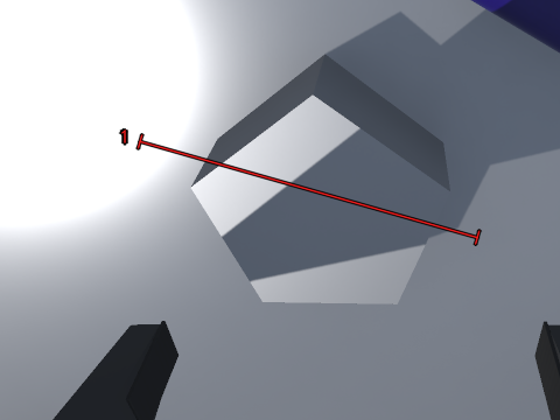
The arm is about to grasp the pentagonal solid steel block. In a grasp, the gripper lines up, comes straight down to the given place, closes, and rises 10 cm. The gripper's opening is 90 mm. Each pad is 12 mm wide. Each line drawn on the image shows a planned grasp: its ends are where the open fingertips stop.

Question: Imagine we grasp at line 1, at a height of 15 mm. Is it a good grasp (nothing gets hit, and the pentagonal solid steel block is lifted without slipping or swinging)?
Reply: Yes.
